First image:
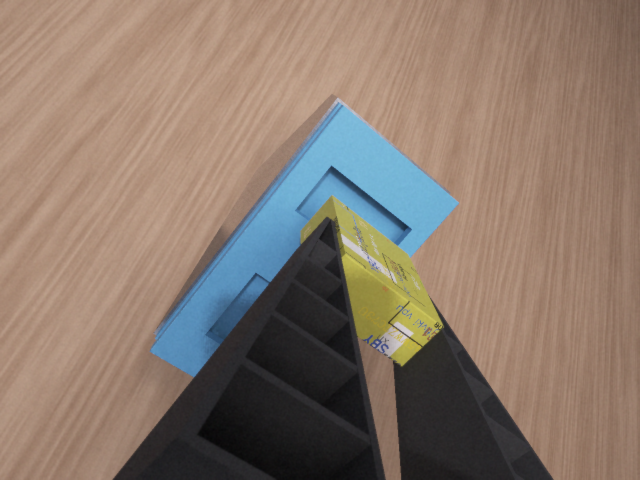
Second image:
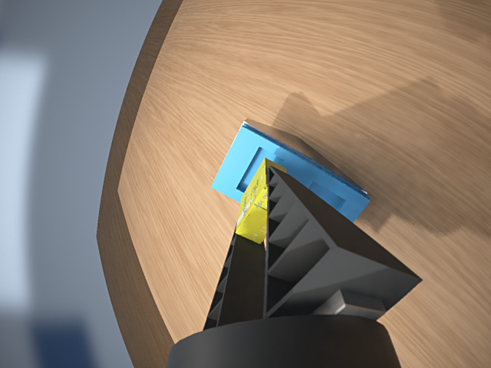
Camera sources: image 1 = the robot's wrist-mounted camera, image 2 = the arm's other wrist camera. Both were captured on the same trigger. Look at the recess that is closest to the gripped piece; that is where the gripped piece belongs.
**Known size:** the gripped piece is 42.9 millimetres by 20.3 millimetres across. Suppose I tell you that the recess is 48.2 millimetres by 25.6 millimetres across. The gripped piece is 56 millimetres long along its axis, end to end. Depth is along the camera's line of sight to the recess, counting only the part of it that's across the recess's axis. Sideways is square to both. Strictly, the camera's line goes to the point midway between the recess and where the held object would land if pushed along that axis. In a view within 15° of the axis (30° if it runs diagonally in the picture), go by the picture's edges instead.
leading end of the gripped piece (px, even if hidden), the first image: [354, 242]
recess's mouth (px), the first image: [354, 220]
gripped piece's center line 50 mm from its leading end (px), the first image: [372, 304]
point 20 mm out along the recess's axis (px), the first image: [362, 234]
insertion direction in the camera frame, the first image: [-0.09, -0.34, 0.94]
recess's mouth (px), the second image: [259, 174]
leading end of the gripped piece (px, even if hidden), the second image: [263, 183]
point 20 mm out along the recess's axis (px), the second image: [257, 182]
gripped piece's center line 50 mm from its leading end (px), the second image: [263, 212]
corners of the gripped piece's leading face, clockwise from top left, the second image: [265, 157], [284, 168], [261, 206], [242, 196]
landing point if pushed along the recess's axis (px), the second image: [264, 176]
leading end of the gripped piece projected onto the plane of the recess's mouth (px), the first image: [349, 229]
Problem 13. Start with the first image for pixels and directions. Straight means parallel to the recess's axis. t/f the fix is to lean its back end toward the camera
true
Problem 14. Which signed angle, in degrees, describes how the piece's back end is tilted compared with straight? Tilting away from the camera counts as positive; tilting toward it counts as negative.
+3°
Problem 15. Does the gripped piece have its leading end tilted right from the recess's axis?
yes
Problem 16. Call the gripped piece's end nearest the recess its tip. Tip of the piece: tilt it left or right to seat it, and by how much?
Left by 4°
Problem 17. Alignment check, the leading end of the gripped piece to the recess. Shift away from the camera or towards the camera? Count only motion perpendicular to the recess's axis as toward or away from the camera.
towards
